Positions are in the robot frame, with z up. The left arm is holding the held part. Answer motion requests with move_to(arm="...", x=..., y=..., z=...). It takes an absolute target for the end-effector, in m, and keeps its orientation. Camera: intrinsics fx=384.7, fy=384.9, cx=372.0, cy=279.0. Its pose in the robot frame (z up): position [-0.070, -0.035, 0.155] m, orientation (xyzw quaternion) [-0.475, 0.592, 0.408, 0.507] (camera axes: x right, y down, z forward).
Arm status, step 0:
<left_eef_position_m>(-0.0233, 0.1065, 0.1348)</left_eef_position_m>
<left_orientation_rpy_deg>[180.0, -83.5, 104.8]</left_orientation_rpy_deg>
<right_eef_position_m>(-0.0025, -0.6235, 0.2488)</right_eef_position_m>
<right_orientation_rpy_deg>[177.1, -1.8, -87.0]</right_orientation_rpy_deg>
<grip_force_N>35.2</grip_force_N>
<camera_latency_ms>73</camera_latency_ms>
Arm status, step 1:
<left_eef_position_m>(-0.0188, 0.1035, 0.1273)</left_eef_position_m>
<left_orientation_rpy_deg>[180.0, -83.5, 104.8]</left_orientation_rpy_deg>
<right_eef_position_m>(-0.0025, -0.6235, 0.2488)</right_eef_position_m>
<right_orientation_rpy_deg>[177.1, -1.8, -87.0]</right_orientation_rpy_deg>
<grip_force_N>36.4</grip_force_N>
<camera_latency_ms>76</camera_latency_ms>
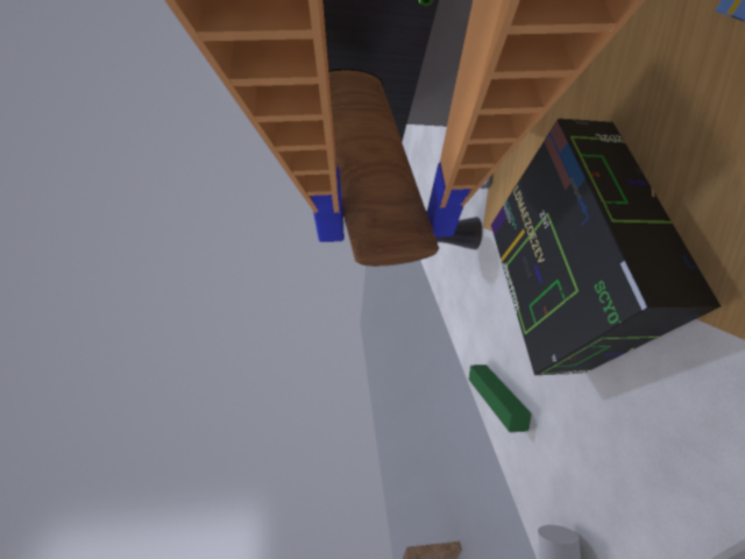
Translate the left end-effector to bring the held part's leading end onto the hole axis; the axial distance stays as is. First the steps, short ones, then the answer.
Now at (-0.0188, 0.1035, 0.1273)
Move by (-0.0027, 0.0096, -0.0031)
x: -0.0188 - 0.0027 = -0.0215
y: 0.1035 + 0.0096 = 0.1131
z: 0.1273 - 0.0031 = 0.1242
Answer: move_to(arm="left", x=-0.0215, y=0.1131, z=0.1242)
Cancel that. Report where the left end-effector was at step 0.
(-0.0233, 0.1065, 0.1348)
